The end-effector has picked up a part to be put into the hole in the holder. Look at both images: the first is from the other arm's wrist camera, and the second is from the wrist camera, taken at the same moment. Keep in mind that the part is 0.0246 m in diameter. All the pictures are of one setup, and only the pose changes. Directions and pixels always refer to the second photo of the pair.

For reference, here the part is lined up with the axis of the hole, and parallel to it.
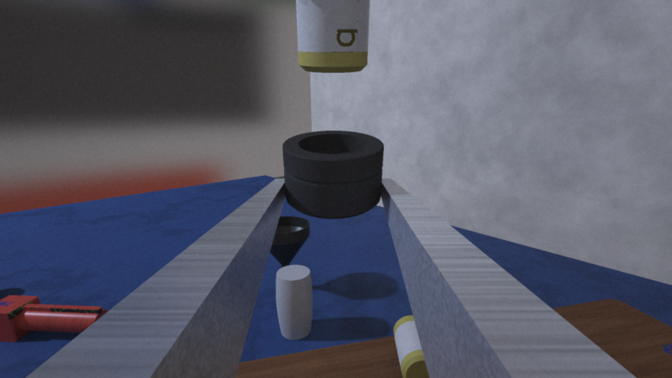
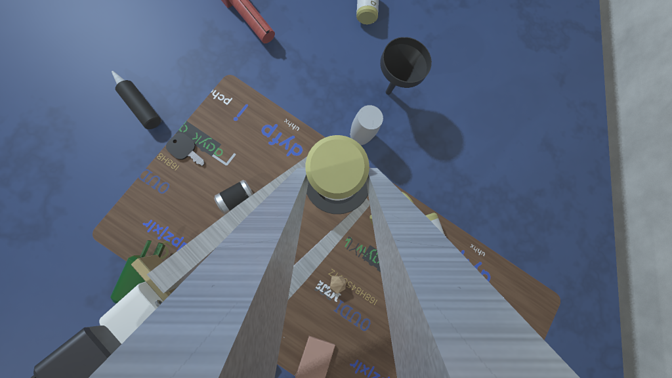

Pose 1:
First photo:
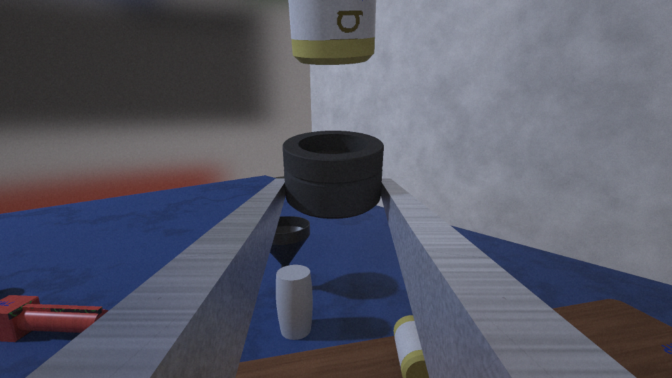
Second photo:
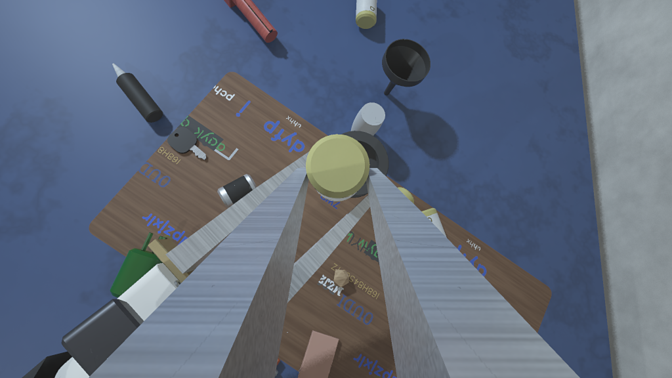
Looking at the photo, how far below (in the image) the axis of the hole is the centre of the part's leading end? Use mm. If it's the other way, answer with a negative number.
13.1

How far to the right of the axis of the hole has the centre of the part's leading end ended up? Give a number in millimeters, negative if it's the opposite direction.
-13.7

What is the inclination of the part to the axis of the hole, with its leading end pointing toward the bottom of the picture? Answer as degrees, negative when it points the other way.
-1
